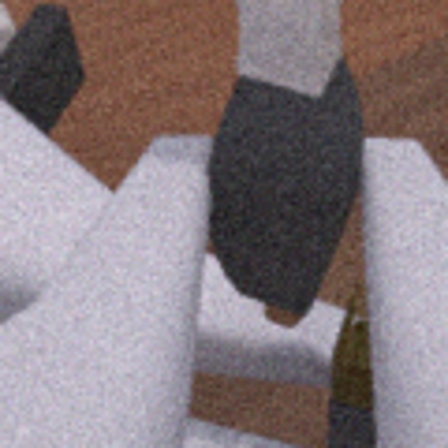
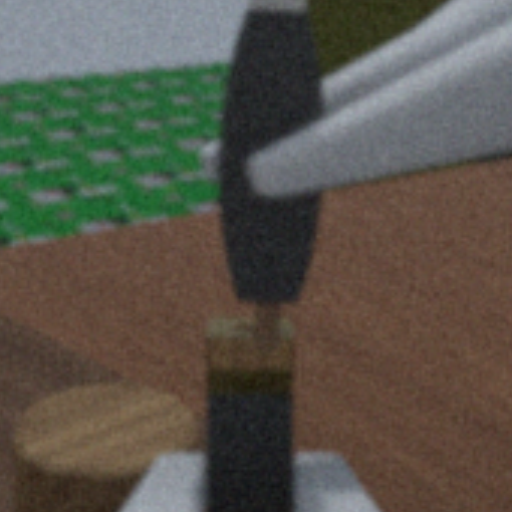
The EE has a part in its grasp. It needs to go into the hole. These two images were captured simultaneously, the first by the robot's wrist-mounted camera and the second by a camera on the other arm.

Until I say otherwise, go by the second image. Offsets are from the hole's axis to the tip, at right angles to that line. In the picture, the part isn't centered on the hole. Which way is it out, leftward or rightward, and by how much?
Rightward, 2 mm
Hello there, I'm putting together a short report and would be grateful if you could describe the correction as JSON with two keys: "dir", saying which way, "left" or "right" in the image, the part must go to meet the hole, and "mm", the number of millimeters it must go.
{"dir": "left", "mm": 2}
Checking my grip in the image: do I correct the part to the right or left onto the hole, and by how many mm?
Left, 2 mm
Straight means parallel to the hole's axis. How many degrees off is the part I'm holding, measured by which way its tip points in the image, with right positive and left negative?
-2°
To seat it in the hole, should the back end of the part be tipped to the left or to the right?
left
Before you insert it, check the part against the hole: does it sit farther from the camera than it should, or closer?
Closer
